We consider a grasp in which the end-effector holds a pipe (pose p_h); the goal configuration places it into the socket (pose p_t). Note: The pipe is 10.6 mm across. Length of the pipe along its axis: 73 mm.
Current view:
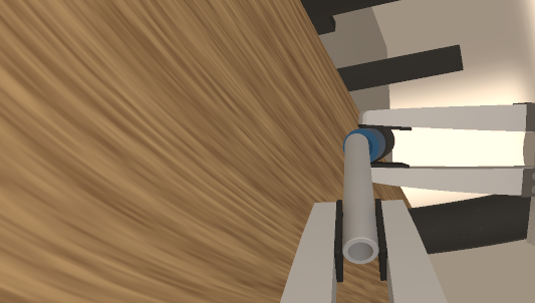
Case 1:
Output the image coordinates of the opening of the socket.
[360, 147]
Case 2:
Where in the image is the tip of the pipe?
[356, 144]
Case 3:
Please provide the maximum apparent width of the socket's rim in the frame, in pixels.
23 px
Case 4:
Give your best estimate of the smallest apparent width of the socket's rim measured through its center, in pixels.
22 px
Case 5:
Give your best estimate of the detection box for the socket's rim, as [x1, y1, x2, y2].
[349, 135, 372, 158]
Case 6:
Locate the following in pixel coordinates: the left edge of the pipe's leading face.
[345, 145]
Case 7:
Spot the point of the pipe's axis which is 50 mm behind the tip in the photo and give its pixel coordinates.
[359, 207]
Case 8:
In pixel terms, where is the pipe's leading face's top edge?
[356, 133]
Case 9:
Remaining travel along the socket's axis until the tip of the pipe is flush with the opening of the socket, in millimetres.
Hard to tell when looking along the axis: about 8 to 28 mm. A side view would settle it.
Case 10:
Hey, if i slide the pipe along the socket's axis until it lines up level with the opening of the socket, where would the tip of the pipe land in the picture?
[361, 142]
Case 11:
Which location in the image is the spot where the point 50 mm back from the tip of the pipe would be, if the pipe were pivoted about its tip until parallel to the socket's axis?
[325, 153]
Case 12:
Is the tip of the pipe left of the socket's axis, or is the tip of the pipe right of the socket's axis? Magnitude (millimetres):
Right, 0.5 mm
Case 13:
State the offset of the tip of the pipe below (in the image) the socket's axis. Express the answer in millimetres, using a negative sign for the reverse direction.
-2.2
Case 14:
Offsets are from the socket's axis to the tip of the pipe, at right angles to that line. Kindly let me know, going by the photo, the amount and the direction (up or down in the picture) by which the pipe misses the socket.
Up, 2.2 mm
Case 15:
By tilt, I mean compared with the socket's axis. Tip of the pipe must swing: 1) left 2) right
2
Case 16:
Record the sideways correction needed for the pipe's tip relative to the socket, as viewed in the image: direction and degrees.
Right, 12°
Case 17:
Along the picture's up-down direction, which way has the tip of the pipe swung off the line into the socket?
Upward
